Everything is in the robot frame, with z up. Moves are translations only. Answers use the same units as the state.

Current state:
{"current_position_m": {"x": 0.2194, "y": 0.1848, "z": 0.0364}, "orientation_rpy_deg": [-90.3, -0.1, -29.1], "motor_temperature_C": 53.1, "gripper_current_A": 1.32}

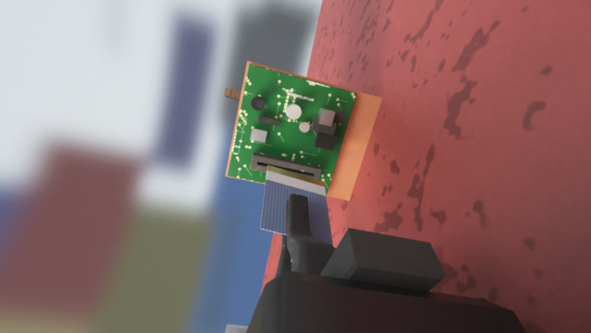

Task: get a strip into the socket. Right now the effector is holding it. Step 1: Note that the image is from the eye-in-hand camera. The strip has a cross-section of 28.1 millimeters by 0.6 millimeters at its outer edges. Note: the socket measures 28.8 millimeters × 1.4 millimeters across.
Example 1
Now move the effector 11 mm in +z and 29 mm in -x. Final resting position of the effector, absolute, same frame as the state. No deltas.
{"x": 0.1904, "y": 0.1848, "z": 0.0474}
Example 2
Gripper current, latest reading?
1.32 A
